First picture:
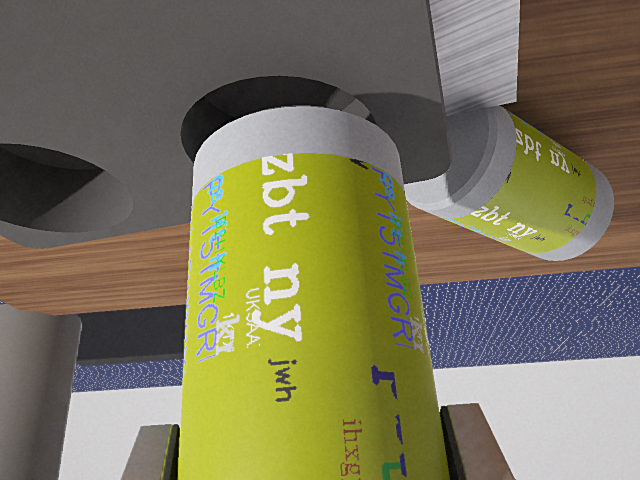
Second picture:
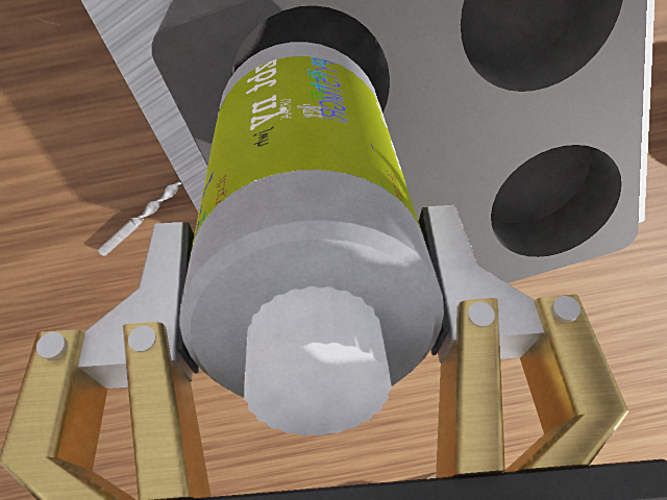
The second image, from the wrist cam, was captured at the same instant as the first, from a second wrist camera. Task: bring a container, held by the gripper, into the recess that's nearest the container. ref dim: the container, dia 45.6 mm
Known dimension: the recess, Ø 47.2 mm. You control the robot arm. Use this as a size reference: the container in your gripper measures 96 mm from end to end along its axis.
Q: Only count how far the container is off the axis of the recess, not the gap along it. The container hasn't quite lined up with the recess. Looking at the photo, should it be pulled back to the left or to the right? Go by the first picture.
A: It should be pulled back to the left.
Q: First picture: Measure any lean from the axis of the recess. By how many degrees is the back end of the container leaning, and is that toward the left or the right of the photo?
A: 1.6°, toward the right.
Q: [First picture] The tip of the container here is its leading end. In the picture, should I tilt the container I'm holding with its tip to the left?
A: No
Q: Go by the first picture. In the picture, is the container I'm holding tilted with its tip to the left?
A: Yes
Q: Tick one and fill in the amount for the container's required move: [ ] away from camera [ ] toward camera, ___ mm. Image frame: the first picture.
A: Away from camera, 5.1 mm
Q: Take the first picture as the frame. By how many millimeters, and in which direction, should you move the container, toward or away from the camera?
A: 5.1 mm away from the camera
